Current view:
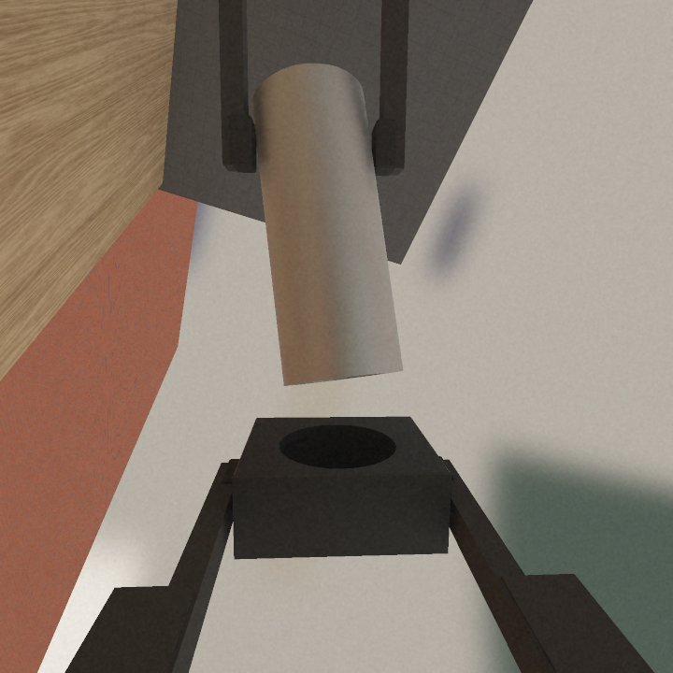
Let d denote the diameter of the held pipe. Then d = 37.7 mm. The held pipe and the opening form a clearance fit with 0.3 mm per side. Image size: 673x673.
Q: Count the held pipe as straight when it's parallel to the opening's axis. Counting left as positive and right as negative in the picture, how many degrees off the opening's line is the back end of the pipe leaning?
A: 7.9°
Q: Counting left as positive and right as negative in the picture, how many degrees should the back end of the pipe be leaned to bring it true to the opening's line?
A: -7.9°
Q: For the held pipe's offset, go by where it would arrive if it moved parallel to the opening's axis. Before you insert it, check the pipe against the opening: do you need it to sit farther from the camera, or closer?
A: Farther
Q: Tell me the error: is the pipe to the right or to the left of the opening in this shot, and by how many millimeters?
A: To the right, 1.7 millimeters
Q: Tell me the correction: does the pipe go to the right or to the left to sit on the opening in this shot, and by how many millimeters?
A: To the left, 1.7 millimeters
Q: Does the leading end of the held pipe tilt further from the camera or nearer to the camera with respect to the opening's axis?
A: Nearer
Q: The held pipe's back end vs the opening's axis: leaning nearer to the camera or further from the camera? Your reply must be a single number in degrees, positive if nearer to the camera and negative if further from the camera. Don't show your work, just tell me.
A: -13.9
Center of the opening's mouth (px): (337, 443)
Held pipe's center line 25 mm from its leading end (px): (333, 301)
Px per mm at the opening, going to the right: 3.0
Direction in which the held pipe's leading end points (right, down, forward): [0.13, 0.99, -0.11]
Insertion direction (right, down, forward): [-0.01, 0.99, 0.13]
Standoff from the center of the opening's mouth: 22.9 mm
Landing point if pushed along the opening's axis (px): (342, 448)
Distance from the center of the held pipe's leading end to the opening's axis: 4.0 mm
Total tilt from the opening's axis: 15.9°
